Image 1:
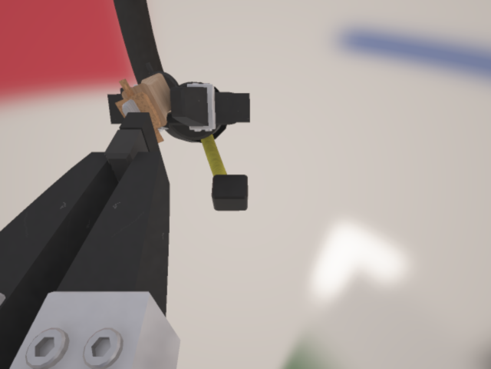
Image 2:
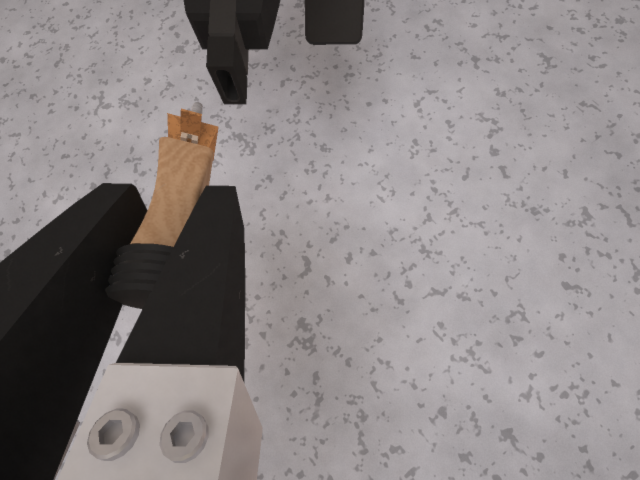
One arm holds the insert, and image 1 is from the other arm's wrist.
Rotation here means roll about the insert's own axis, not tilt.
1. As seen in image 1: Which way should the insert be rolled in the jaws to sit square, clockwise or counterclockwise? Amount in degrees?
Clockwise, 20°
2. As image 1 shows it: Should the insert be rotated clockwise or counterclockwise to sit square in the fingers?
Clockwise
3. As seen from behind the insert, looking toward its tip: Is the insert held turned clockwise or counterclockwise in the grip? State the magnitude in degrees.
Clockwise, 20°
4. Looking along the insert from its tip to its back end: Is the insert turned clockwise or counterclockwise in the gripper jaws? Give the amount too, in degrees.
Counterclockwise, 20°
